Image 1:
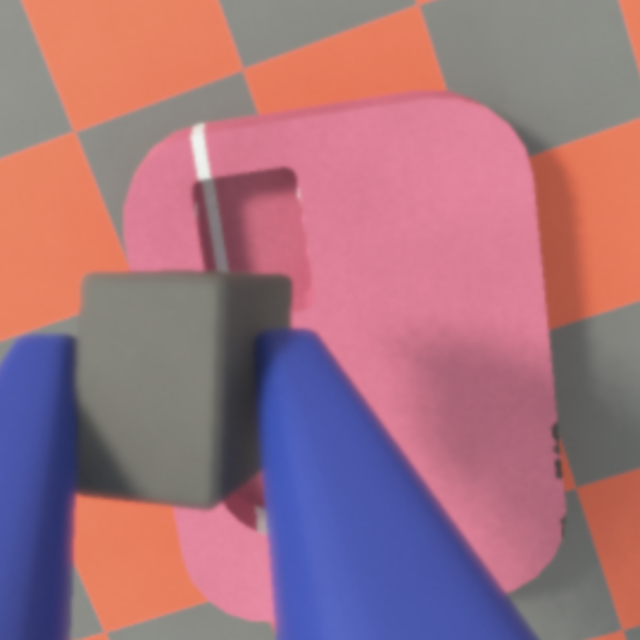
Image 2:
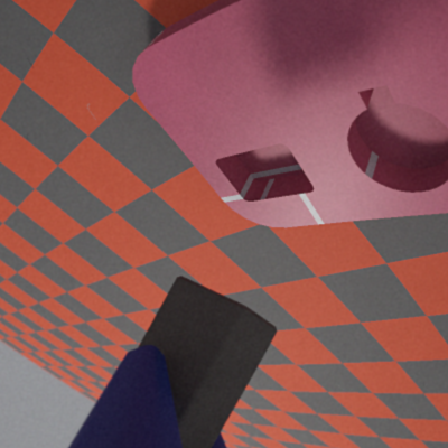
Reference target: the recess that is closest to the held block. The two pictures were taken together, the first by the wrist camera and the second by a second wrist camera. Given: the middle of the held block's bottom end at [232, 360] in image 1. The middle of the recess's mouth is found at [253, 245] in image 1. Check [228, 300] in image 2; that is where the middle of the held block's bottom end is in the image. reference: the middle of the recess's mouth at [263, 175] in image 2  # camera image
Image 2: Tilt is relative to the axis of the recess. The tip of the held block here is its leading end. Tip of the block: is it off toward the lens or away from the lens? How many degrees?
Toward the lens, 22°
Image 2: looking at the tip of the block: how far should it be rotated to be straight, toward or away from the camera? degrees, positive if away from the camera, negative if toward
+22°
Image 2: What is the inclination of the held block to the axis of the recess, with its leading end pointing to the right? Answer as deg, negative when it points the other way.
+3
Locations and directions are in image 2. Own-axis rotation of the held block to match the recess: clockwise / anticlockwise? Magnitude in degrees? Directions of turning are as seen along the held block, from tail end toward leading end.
Anticlockwise, 9°
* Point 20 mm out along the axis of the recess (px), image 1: [256, 292]
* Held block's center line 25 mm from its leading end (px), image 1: [155, 385]
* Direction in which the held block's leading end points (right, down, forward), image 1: [0.30, 0.06, 0.95]
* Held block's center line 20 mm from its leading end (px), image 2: [176, 394]
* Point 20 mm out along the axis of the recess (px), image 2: [229, 243]
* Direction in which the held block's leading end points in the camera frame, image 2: [0.49, -0.87, 0.00]
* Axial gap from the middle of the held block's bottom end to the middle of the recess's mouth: 31.6 mm
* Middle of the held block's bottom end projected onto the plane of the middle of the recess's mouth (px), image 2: [283, 183]
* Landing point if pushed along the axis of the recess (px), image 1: [232, 272]
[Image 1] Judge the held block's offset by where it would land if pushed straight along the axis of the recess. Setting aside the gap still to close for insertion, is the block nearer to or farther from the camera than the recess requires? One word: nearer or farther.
farther
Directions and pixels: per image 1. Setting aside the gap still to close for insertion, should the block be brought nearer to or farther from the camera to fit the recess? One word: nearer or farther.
nearer
